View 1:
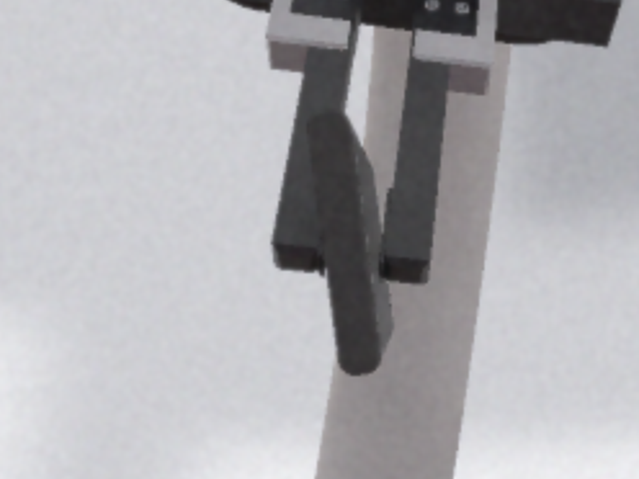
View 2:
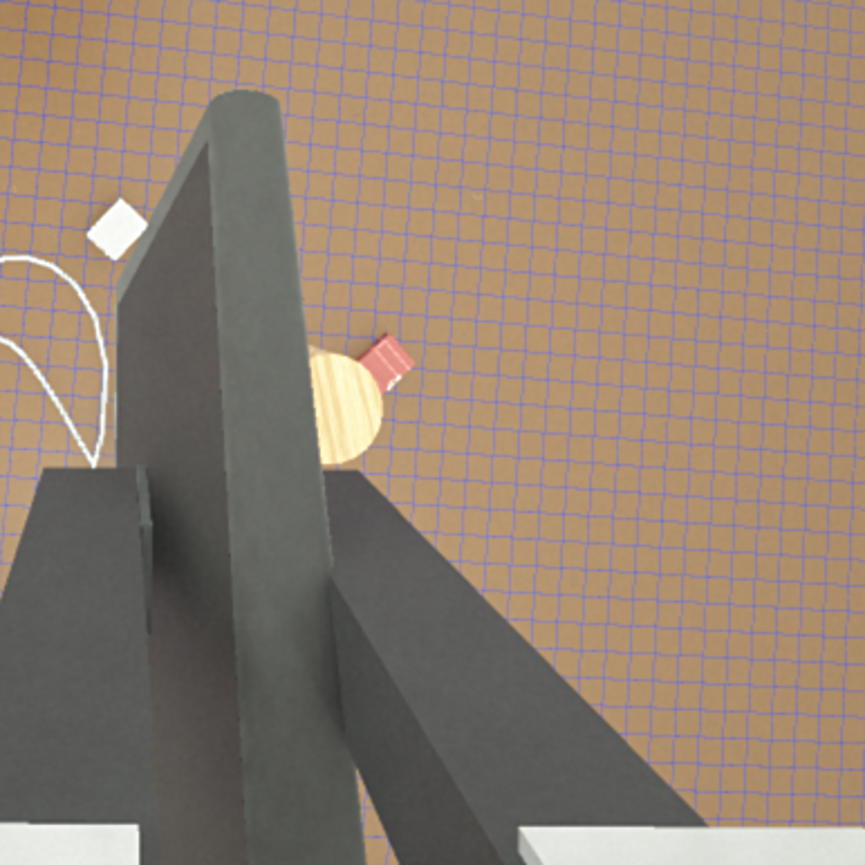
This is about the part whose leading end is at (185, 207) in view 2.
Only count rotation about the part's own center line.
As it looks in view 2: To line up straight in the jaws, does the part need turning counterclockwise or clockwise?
Counterclockwise
